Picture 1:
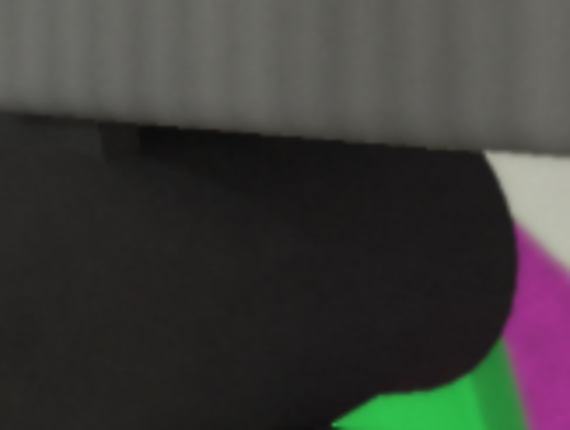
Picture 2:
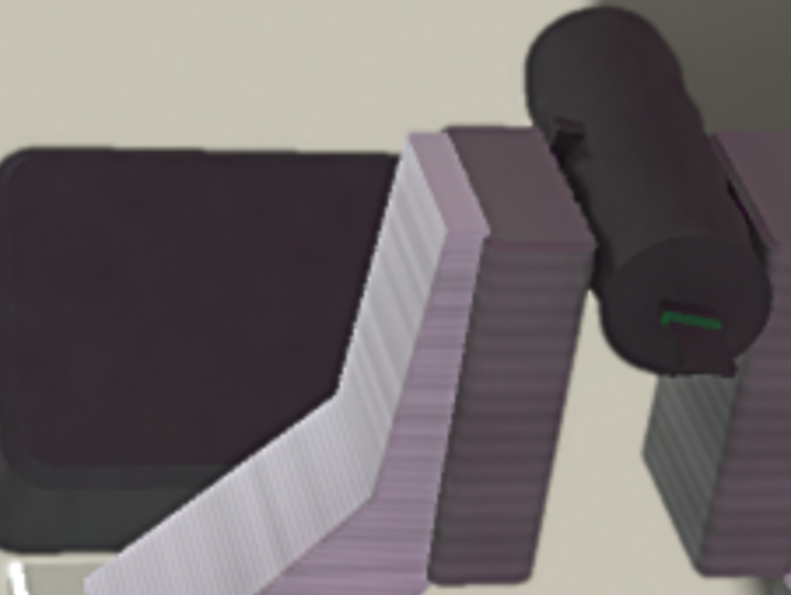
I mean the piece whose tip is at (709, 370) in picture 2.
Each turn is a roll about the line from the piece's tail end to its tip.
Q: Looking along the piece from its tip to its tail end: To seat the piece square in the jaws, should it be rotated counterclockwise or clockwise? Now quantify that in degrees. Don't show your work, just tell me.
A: counterclockwise, 9 deg

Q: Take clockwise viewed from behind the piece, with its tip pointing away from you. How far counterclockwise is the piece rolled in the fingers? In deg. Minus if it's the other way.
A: 9
